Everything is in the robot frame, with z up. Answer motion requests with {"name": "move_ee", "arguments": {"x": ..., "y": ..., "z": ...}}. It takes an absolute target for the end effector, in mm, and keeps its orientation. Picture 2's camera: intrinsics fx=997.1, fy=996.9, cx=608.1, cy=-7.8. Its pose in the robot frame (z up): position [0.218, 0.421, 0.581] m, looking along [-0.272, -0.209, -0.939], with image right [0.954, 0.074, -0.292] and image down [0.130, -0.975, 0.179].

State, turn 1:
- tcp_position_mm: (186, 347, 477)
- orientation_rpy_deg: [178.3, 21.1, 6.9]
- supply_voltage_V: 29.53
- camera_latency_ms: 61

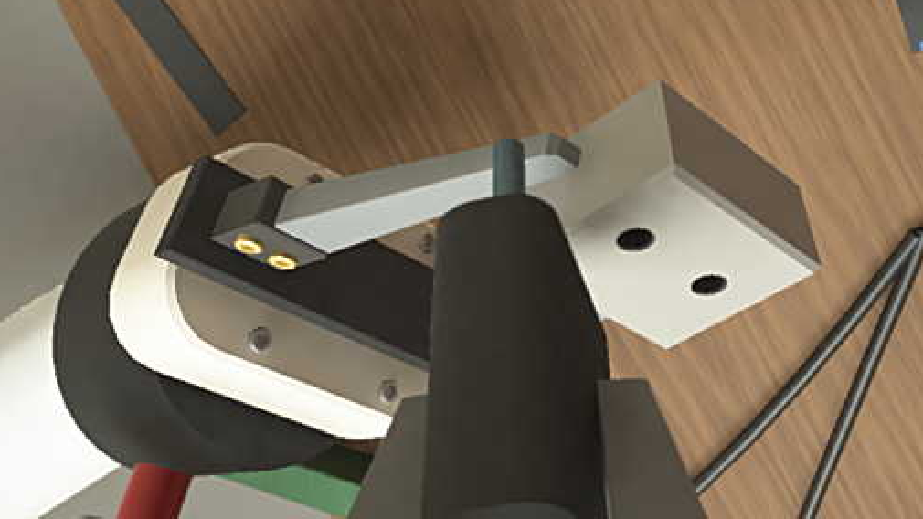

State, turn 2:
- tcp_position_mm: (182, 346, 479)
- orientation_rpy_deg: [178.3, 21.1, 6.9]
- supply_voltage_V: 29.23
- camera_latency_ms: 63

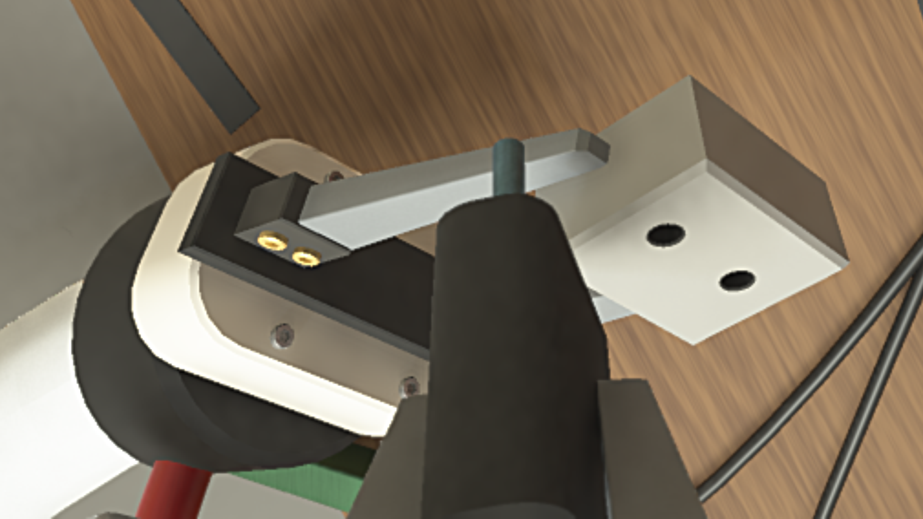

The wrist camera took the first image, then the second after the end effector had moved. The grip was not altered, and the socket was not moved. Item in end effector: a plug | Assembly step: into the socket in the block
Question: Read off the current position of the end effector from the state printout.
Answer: (182, 346, 479)
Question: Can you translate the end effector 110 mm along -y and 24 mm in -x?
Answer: {"name": "move_ee", "arguments": {"x": 158, "y": 236, "z": 479}}
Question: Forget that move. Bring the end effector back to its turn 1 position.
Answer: {"name": "move_ee", "arguments": {"x": 186, "y": 347, "z": 477}}
